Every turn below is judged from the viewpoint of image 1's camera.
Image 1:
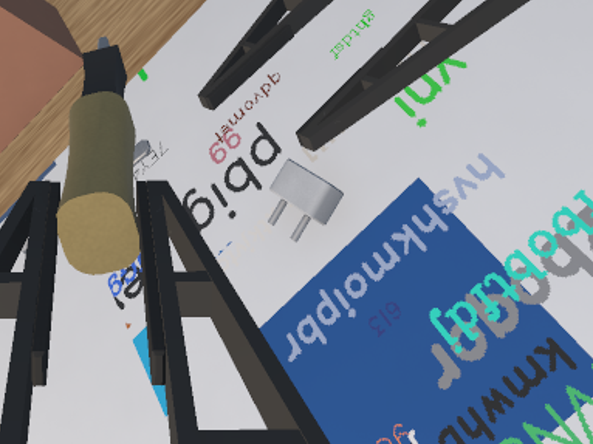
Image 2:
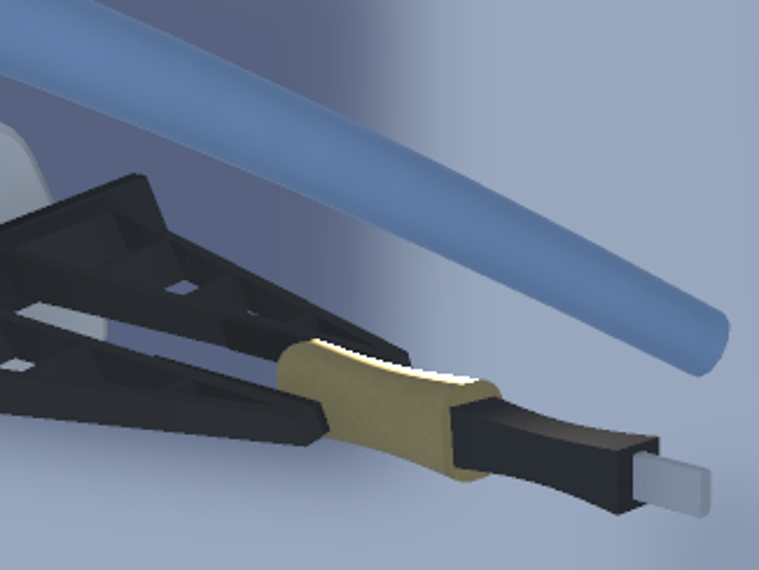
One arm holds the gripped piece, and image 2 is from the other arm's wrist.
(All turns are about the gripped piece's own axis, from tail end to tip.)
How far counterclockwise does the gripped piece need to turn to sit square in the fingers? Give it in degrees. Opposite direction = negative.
-15
